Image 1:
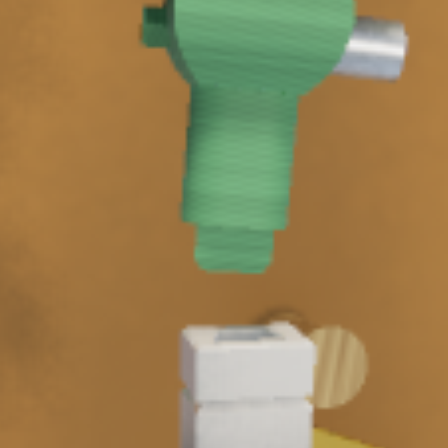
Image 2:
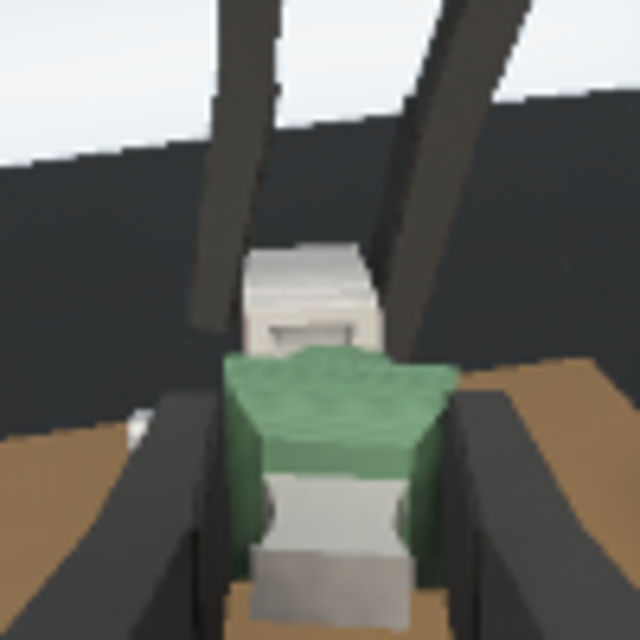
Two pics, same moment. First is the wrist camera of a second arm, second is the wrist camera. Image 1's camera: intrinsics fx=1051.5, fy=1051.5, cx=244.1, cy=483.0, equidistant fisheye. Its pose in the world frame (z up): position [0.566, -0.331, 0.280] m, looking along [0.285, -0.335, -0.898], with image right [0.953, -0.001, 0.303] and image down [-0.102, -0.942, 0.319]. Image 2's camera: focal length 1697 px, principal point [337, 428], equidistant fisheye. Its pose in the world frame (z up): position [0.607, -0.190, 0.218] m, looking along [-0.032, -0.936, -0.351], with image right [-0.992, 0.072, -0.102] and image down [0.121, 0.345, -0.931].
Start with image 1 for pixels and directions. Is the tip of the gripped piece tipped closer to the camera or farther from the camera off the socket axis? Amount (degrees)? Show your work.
If it were straight, the gripped piece would be seen about 79° from end-on
It's seen about 81° from end-on
Its tail end leans 81 - 79 = 2° farther from the camera, so its tip points closer to the camera
So: closer, 2°
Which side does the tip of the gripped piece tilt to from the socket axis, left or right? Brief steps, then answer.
Tip at [229, 269]
30 mm back along its center line: [252, 9]
If it were straight, that would be at [233, 7]
The difference has a component of 19.0 px right
At about 9.07 px/mm, that's 19.0 / 9.07 = 2.1 mm
Its tail end leans asin(2.1 / 30) = 4° that way, so its tip points left
So: left
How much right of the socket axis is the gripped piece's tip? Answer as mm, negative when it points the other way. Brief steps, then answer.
Tip at [229, 269], socket at [246, 334]
Gap along the axis ≈ 7.7 mm
Pushed straight in, it lands at [228, 334]
Its miss has a component of 18.3 px left
Scale that way ≈ 8.56 px/mm
Offset = 18.3 / 8.56 = 2.1 mm
So: -2.1
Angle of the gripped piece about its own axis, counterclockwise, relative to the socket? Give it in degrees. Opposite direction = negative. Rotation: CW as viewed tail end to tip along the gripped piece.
-6
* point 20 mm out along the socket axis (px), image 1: [249, 164]
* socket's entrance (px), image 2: [314, 349]
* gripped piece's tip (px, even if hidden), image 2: [339, 372]
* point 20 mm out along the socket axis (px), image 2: [325, 402]
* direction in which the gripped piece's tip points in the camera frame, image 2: [0.01, -0.32, 0.95]
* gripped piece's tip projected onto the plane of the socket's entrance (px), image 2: [334, 353]
